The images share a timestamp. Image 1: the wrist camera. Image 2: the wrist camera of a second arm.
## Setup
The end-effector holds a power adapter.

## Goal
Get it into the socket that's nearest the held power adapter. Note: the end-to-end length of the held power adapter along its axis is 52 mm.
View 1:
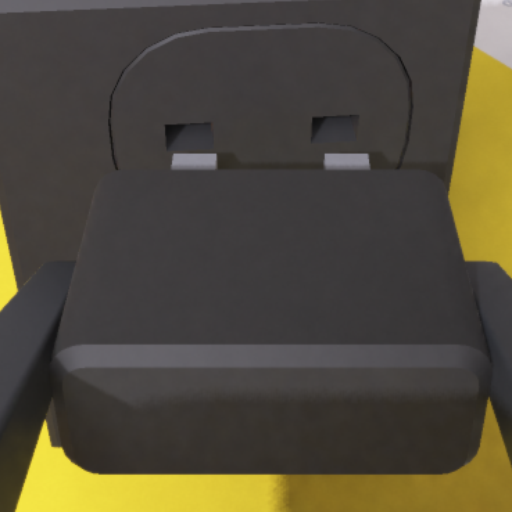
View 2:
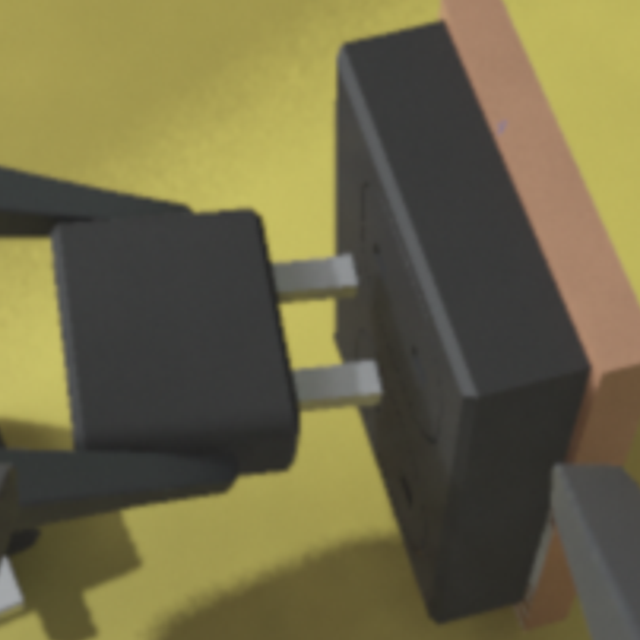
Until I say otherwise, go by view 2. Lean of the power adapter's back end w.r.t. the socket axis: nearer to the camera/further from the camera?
nearer

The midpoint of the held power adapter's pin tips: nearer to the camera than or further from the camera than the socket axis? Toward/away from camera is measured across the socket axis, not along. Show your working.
View 2: tip at x=367, y=328, socket at x=399, y=313
View 1: tip at x=270, y=163, socket at x=262, y=133
Let g be the gap along the axis, d the offset away from view 2's camera, and s the offset downward in view 2
s ≈ 1.1 mm
In view 2 it looks 6.0 mm out along the axis: 0.98 g + 0.19 d = 6.0
In view 1 it looks 0.4 mm across the axis (right is positive): -0.63 d + 0.78 s = 0.4
Solving: g = 6.0 mm, d = 0.7 mm
Answer: further
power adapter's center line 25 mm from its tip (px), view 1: x=270, y=265
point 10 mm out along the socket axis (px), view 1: x=269, y=173
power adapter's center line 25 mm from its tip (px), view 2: x=224, y=342
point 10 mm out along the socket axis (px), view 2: x=343, y=327
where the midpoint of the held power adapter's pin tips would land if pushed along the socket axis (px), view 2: x=400, y=319
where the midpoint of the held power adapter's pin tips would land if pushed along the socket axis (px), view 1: x=266, y=139

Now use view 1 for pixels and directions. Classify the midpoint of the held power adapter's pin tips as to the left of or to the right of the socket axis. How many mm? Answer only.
0.4 mm right
